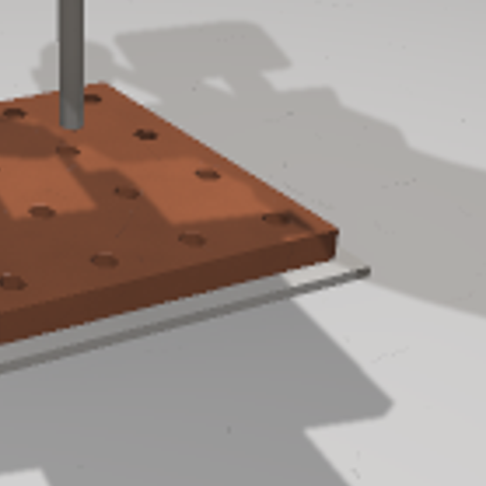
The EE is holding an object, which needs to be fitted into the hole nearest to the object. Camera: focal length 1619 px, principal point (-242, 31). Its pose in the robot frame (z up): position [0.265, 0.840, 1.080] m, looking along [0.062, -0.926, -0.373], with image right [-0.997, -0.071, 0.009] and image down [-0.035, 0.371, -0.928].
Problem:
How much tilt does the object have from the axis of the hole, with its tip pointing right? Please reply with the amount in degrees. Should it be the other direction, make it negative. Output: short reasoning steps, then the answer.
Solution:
Tip at (72, 126)
30 mm back along its center line: (71, 44)
If it were straight, that would be at (79, 46)
The difference has a component of 8.3 px left
At about 3.0 px/mm, that's 8.3 / 3.0 = 2.8 mm
Its back end leans asin(2.8 / 30) = 5° that way, so its tip points right
Answer: 5

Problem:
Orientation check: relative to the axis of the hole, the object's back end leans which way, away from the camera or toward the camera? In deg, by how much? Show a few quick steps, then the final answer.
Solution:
If it were straight, the object would be seen about 65° from end-on
It's seen about 68° from end-on
Its back end leans 68 - 65 = 3° away from the camera, so its tip points toward the camera
Answer: away, 3°

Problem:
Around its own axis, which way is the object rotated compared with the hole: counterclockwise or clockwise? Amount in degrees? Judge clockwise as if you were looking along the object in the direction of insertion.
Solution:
Unclear from this view: somewhere between 64° clockwise and 2° counterclockwise. I'd look again from closer, or from another side.

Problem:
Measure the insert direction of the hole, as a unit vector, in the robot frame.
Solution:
[0.00, 0.00, -1.00]

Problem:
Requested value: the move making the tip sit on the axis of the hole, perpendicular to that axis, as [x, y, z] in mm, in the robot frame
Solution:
[0.7, 0.0, 0.0]
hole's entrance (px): (67, 150)
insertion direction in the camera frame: [-0.01, 0.93, 0.37]
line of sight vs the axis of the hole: 65°
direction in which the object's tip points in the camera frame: [0.07, 0.95, 0.31]
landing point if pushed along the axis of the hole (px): (69, 150)
